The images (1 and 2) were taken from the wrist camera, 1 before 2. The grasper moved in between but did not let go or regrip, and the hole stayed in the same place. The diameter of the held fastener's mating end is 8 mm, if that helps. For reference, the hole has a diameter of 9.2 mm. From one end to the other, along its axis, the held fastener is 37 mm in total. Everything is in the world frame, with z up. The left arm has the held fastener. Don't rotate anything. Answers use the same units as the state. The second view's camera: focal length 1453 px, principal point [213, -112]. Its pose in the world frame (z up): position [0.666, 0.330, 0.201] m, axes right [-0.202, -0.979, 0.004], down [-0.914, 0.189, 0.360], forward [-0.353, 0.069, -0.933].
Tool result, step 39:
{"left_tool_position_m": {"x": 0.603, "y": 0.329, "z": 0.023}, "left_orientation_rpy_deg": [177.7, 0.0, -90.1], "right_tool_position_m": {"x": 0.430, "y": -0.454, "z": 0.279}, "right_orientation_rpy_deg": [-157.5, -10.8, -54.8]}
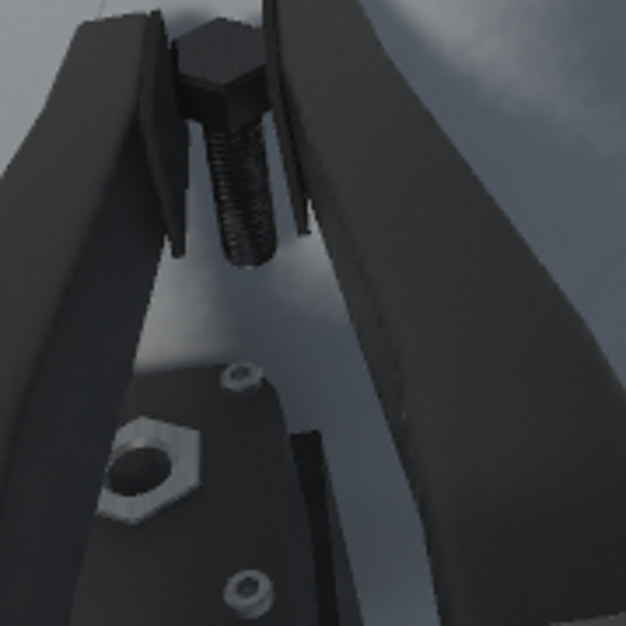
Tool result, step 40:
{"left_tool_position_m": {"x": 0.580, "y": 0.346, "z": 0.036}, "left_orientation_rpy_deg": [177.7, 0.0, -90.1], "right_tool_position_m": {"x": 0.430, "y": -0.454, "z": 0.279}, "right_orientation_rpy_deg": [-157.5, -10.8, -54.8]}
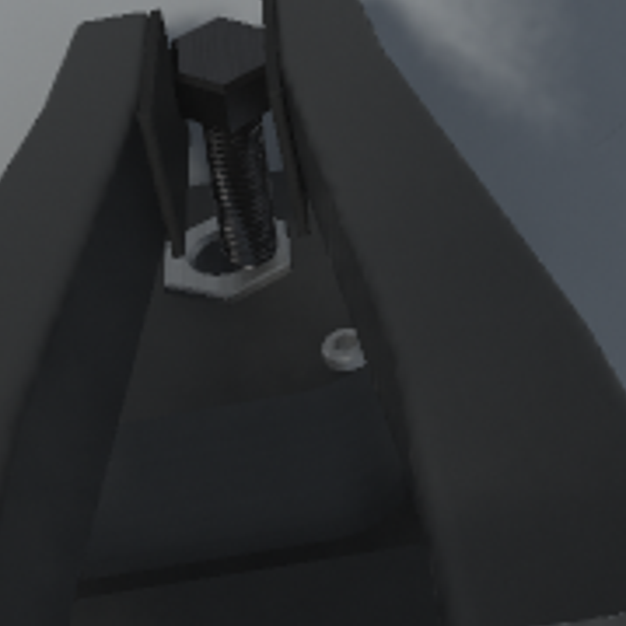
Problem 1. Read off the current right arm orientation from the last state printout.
[-157.5, -10.8, -54.8]
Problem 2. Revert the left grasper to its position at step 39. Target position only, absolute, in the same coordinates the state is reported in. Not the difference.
{"x": 0.603, "y": 0.329, "z": 0.023}
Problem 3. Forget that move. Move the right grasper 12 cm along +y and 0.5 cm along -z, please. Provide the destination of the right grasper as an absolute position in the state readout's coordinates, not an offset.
{"x": 0.430, "y": -0.334, "z": 0.274}
